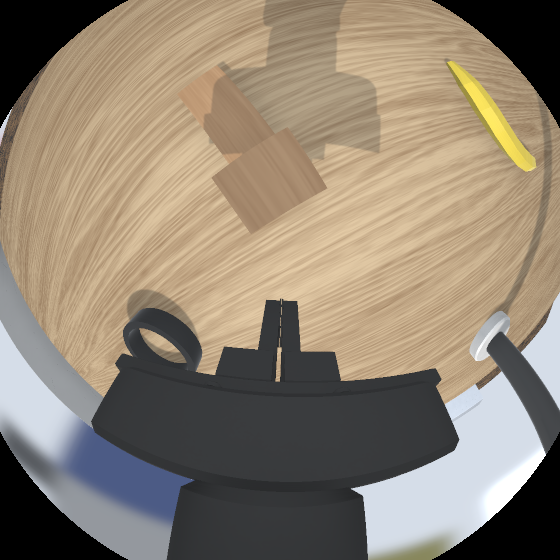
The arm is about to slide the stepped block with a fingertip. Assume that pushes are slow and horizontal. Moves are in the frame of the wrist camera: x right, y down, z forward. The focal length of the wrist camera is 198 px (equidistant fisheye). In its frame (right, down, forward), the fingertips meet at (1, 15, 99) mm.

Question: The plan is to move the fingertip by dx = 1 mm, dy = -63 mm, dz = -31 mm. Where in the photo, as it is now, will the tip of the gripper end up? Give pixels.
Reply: (285, 157)

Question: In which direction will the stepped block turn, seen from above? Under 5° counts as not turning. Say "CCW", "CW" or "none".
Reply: CCW

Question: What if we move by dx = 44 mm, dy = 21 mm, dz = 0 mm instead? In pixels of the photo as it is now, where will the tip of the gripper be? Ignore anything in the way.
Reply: (361, 345)

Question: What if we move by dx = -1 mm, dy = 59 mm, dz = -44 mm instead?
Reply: (278, 465)

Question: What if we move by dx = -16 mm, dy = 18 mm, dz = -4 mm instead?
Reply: (248, 346)

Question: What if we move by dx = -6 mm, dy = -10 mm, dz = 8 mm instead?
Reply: (270, 288)

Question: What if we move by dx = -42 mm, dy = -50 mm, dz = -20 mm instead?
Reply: (189, 202)

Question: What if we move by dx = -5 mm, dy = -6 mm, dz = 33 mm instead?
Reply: (272, 294)

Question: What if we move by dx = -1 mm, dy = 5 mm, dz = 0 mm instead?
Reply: (279, 319)
